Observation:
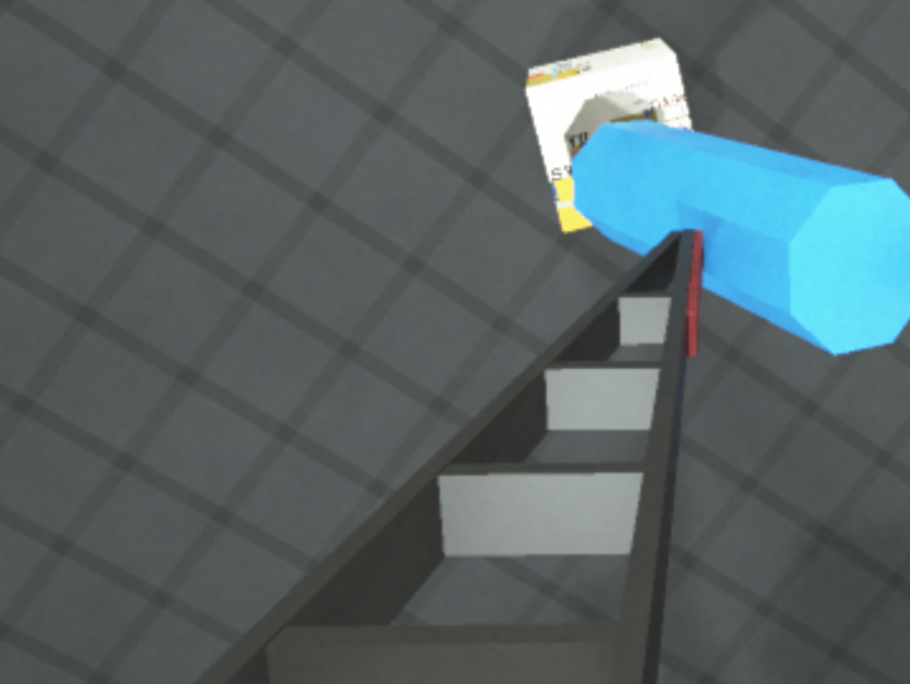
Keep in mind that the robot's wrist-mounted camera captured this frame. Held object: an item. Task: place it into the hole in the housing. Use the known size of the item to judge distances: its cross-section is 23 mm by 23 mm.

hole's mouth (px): [618, 144]
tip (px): [627, 178]
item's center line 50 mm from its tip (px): [745, 222]
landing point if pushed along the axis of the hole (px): [618, 150]
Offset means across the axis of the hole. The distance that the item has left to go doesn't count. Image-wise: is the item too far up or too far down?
Too far down
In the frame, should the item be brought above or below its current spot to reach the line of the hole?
Above
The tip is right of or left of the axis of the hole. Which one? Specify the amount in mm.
left, 0.1 mm
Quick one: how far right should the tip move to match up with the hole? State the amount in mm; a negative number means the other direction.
0.1
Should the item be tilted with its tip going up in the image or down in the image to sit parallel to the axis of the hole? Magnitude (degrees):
up, 3°
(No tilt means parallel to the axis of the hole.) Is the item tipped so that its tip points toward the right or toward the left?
Its tip points toward the left.
